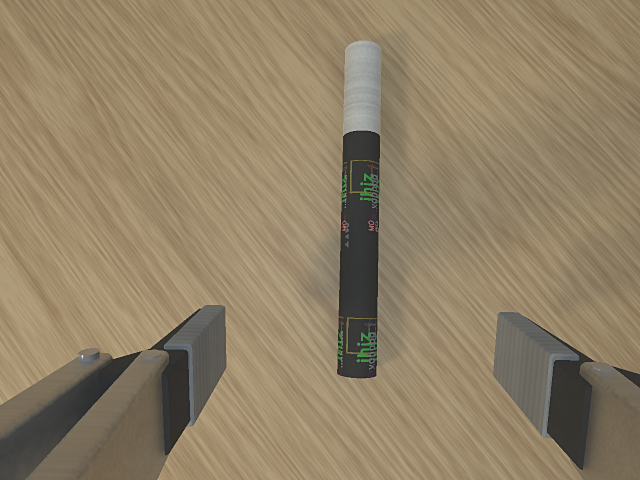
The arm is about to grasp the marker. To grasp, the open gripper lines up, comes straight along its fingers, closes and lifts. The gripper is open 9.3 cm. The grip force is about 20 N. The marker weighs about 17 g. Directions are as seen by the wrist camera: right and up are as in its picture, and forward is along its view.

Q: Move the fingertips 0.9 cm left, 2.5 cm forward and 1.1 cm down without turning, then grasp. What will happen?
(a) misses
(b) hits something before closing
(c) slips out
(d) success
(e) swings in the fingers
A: d

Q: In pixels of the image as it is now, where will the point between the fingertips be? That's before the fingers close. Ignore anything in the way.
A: (331, 354)
